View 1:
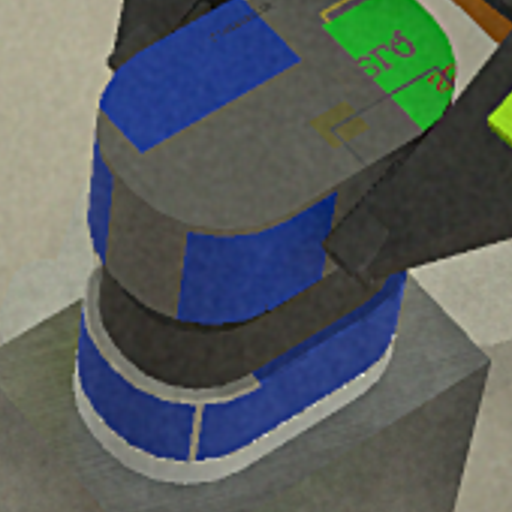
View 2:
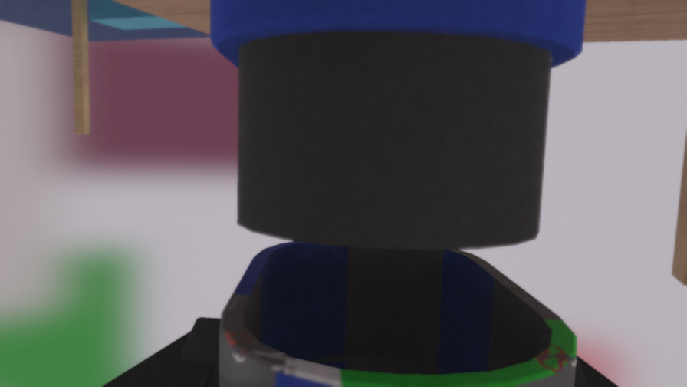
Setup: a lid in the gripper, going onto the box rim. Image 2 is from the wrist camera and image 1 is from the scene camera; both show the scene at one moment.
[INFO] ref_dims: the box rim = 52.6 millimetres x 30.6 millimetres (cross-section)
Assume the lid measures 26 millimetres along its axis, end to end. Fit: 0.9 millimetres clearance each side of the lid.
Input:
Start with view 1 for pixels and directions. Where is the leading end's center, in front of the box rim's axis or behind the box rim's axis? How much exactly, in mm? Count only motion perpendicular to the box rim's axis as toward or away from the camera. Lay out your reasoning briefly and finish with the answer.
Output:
View 1: leading end at x=262, y=192, box rim at x=255, y=219
View 2: leading end at x=380, y=280, box rim at x=373, y=205
Let g be the gap along the axis, d the offset away from view 1's camera, and s the offset to the right in view 1
s ≈ 0.4 mm
In view 1 it looks 4.4 mm out along the axis: 0.58 g + 0.82 d = 4.4
In view 2 it looks 10.0 mm out along the axis: 0.99 g + 0.1 d + 0.08 s = 10.0
Solving: g = 10.3 mm, d = -1.9 mm
Answer: In front, 1.9 mm

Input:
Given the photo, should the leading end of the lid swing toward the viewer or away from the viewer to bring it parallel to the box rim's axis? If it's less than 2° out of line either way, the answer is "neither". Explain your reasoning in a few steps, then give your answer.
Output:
Leading end at x=262, y=192
20 mm back along its center line: x=273, y=117
If it were straight, that would be at x=273, y=117
The difference has a component of 0.0 px away from the viewer
At about 5.14 px/mm, that's 0.0 / 5.14 = 0.0 mm
Its tail end leans asin(0.0 / 20) = 0° that way
Answer: neither

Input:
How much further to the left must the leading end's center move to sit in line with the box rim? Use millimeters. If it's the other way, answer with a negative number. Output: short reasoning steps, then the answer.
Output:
Leading end at x=262, y=192, box rim at x=255, y=219
Gap along the axis ≈ 10.2 mm
Pushed straight on, it lands at x=256, y=228
Its miss has a component of 2.3 px to the right
Scale that way ≈ 6.21 px/mm
Offset = 2.3 / 6.21 = 0.4 mm
Answer: +0.4

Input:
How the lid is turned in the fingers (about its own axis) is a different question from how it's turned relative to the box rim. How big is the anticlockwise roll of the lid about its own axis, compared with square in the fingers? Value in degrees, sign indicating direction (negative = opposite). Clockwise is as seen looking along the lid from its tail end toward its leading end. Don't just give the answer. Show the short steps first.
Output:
Across its leading end, its midline runs from x=191, y=115 to x=335, y=271
Square in the fingers, that would run from x=180, y=122 to x=346, y=263
So it's rolled about 7° clockwise
Answer: -7

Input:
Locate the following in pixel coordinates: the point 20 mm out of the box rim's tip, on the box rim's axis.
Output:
x=267, y=146

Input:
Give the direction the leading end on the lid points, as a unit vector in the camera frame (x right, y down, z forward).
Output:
[-0.01, 0.60, 0.80]

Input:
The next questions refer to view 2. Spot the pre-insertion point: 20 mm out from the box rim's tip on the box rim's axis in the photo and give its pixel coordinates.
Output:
x=367, y=354

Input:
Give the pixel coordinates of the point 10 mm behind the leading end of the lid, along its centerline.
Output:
x=377, y=352

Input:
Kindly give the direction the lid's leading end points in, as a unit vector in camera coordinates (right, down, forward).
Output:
[0.03, -0.99, -0.11]

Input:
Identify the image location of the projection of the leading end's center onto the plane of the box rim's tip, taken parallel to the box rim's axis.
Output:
x=383, y=204
